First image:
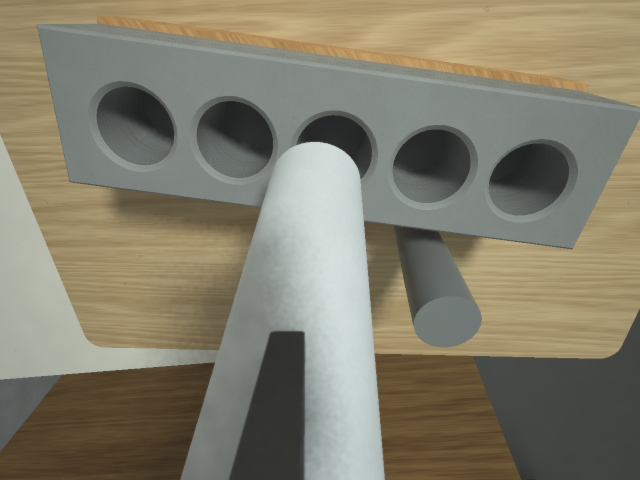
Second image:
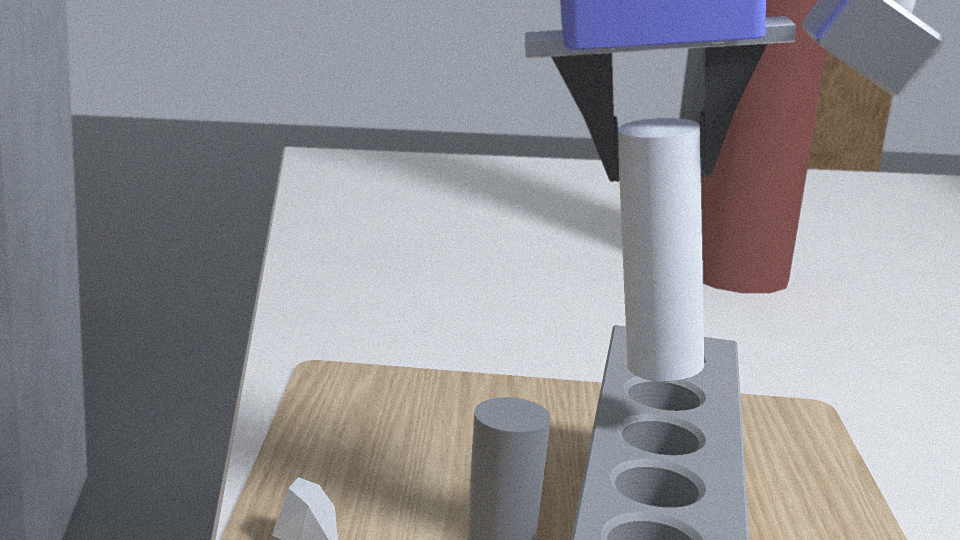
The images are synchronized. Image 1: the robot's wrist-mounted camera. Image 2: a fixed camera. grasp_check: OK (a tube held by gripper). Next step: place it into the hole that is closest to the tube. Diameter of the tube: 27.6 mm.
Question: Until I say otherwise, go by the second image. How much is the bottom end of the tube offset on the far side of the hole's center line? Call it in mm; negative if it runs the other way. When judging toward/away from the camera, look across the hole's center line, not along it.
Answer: 5
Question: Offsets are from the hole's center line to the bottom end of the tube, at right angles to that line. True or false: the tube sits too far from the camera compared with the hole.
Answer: True
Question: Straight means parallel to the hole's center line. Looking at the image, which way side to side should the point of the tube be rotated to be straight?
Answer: Left
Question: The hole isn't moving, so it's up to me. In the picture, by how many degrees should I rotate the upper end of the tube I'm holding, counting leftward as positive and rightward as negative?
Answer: -8.5°
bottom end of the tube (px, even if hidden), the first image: x=315, y=182
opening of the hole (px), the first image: x=333, y=156
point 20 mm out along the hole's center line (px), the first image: x=332, y=174
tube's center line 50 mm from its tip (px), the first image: x=303, y=301
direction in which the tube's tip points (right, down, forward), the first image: [0.04, -0.61, 0.79]
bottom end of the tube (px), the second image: x=665, y=367
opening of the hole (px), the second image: x=661, y=433
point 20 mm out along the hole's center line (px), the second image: x=668, y=384
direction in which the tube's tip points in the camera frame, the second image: [0.08, 0.94, 0.34]
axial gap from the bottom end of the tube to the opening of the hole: 24 mm
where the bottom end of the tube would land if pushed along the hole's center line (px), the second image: x=657, y=427
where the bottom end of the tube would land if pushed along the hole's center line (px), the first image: x=319, y=158
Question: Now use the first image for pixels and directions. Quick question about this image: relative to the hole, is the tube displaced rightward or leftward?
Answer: It's displaced leftward.
